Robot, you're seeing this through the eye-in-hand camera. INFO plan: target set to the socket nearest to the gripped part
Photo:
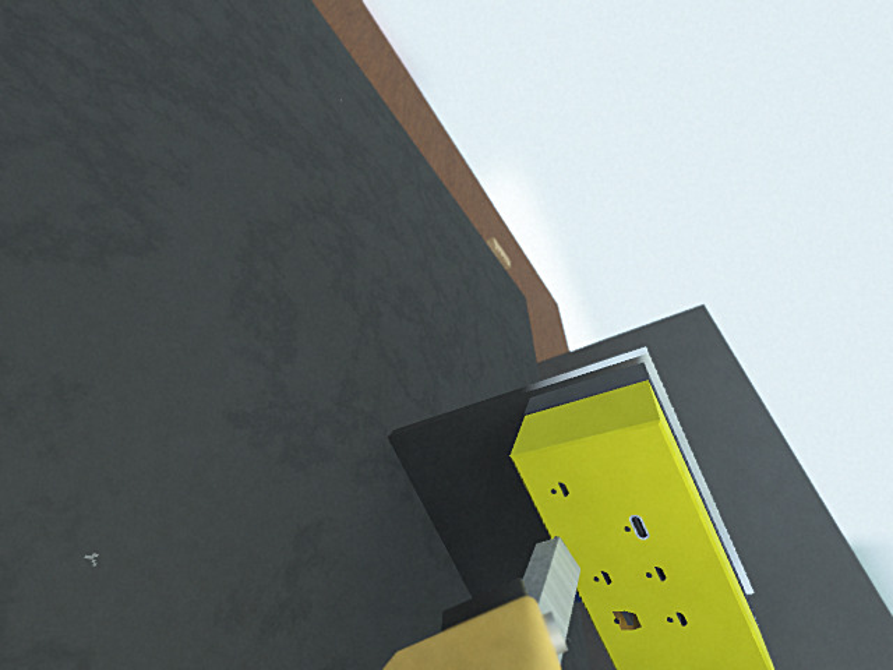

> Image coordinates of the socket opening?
x=564, y=489
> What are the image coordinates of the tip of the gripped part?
x=561, y=543
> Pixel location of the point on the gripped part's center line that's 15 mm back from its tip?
x=550, y=581
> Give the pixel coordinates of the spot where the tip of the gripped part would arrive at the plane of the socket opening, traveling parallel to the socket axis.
x=568, y=488
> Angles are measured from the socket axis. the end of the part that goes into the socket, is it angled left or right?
right
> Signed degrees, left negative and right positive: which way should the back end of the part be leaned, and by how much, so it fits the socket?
+7°
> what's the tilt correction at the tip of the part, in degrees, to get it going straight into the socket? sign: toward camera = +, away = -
+4°
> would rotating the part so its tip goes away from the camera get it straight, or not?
no
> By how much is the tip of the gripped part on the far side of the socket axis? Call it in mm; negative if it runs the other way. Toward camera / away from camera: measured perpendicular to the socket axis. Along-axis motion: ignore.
-1
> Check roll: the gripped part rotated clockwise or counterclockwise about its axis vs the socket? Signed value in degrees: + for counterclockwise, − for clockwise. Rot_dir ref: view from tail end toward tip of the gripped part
12
